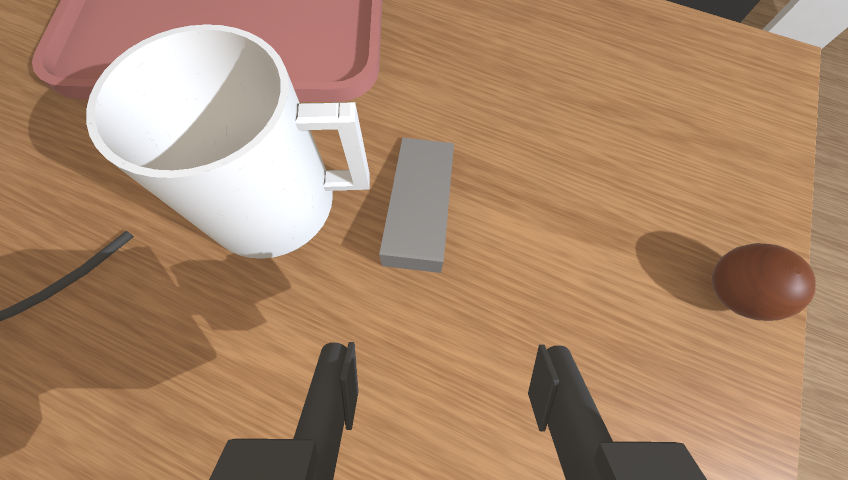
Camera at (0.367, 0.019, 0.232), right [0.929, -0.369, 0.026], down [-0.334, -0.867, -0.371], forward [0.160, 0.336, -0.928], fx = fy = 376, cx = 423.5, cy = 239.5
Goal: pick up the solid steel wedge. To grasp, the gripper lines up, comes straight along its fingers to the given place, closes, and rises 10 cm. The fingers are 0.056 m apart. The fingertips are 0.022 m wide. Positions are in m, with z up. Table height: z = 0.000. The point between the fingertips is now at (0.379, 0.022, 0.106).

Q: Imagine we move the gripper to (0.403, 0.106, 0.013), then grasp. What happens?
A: It's held firmly, and lifts cleanly.

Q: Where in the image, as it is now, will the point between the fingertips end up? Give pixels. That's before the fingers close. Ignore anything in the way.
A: (416, 229)

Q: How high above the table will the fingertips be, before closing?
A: 0.013 m
